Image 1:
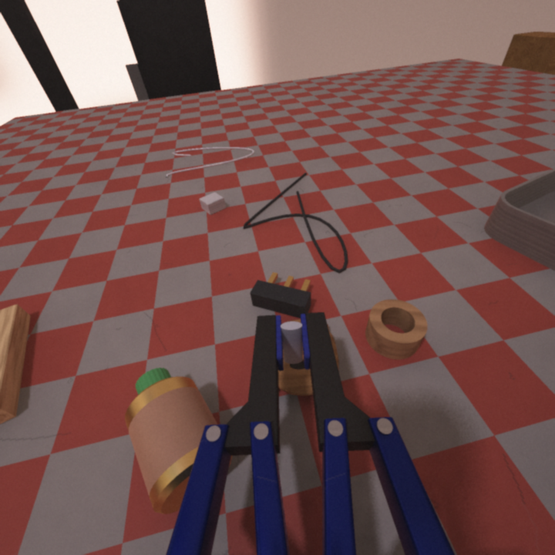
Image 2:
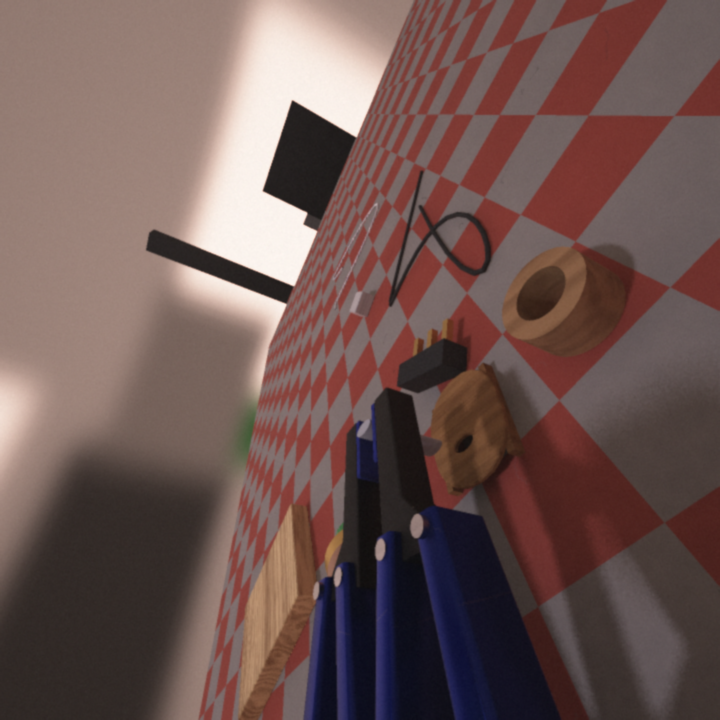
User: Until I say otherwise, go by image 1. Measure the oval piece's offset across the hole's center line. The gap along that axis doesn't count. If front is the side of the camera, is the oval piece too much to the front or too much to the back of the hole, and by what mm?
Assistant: Too much to the front, 3.7 mm.
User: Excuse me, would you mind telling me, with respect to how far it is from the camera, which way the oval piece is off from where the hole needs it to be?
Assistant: Too near the camera
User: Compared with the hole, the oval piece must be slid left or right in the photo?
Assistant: Right
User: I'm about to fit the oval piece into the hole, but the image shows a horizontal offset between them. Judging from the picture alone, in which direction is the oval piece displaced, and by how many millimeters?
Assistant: Left, 2.9 mm.
